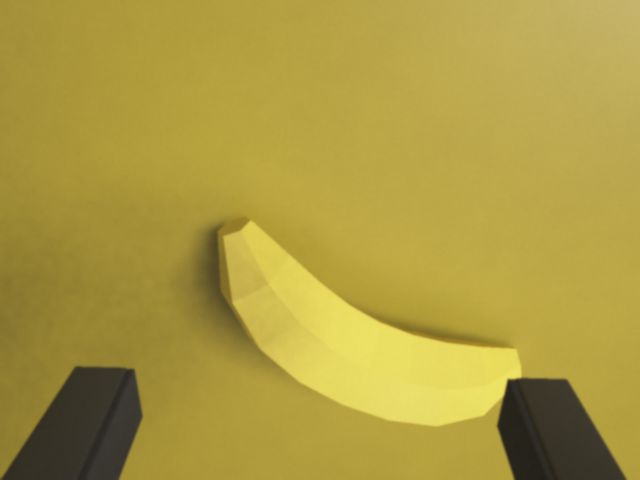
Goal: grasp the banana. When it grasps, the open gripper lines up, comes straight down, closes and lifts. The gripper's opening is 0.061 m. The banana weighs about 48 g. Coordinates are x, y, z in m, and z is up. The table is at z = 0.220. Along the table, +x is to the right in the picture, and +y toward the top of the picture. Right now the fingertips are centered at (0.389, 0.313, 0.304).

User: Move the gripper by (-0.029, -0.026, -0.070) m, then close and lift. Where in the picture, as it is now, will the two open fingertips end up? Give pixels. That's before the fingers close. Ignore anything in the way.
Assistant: (123, 289) and (330, 294)

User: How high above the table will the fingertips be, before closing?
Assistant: 0.013 m

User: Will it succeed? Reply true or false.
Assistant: false

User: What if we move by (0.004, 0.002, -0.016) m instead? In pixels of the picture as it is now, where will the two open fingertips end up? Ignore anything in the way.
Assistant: (183, 325) and (503, 333)

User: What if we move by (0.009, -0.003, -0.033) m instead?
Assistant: (224, 295) and (502, 302)
